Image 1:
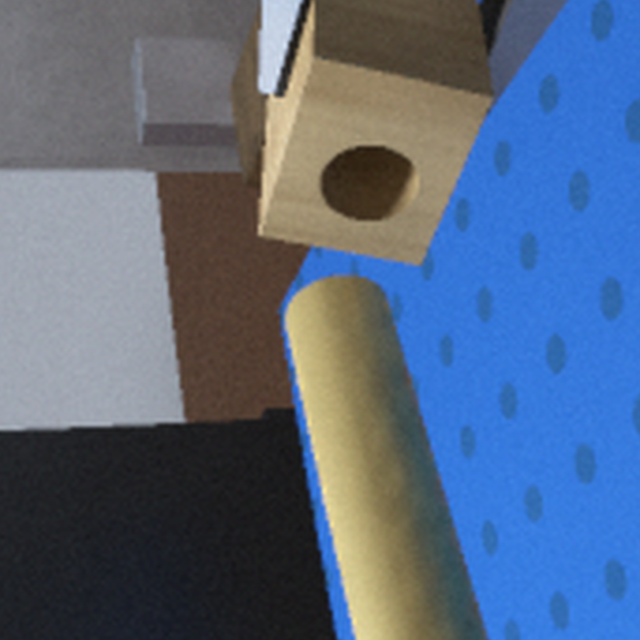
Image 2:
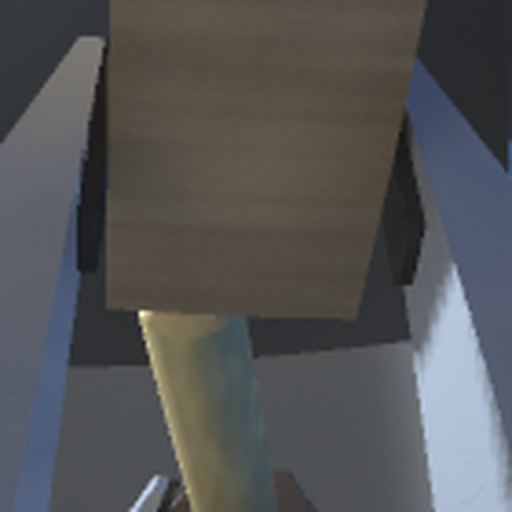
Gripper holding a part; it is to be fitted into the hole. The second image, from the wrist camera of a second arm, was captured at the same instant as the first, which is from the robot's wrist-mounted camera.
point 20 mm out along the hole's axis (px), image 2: (225, 288)
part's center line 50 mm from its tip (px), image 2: (228, 478)
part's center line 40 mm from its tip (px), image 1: (400, 557)
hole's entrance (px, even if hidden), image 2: (237, 185)
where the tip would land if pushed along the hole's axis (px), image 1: (334, 188)
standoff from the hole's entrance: 23 mm
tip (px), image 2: (187, 289)
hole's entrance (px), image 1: (369, 184)
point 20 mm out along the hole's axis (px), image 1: (372, 280)

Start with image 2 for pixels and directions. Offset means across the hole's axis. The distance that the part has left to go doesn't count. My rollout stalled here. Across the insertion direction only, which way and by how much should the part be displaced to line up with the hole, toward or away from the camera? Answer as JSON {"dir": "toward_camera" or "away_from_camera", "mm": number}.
{"dir": "toward_camera", "mm": 2}
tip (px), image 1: (334, 301)
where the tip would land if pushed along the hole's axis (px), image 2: (196, 170)

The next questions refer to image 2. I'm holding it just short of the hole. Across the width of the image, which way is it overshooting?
To the left.

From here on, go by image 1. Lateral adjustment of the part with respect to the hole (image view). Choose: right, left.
Right
